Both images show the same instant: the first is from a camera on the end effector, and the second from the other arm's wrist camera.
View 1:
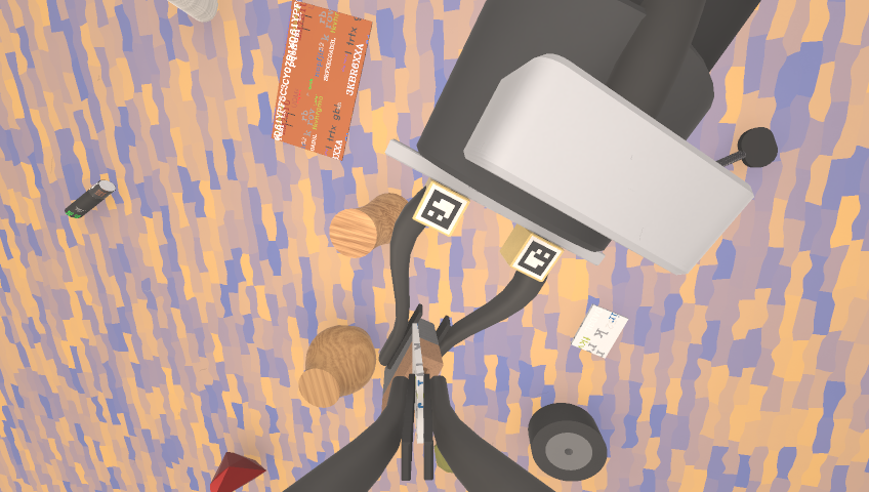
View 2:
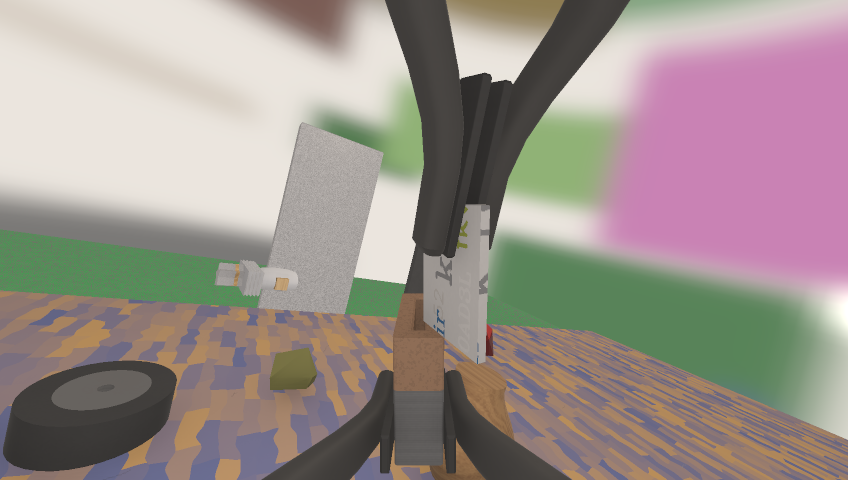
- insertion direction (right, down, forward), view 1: [-0.11, -0.23, 0.97]
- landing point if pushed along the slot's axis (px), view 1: (415, 350)
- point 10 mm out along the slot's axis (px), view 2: (419, 278)
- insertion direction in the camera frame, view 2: [0.00, 0.99, 0.13]
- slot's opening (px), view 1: (411, 392)
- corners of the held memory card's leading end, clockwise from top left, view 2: (423, 321), (430, 320), (485, 362), (477, 365)
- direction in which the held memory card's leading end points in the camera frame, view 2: [0.00, 0.99, 0.13]
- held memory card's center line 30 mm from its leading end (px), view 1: (419, 405)
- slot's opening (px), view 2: (419, 311)

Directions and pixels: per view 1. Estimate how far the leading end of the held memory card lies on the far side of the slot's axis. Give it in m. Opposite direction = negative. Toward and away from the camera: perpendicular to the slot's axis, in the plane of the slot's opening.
-0.020

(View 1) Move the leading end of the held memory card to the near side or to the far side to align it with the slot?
far side
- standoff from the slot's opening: 0.000 m

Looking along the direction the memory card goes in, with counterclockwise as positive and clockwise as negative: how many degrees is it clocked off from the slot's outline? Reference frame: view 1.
27°

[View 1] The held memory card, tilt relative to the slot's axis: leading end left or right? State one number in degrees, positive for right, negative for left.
0
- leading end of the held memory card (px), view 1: (415, 350)
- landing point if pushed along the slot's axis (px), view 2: (450, 339)
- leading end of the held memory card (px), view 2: (450, 339)
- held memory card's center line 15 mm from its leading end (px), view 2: (450, 277)

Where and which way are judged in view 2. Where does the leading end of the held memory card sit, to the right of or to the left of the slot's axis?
right

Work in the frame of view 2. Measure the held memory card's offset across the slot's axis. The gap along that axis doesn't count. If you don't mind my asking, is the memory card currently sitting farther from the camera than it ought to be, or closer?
closer

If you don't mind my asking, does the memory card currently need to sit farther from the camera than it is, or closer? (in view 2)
farther
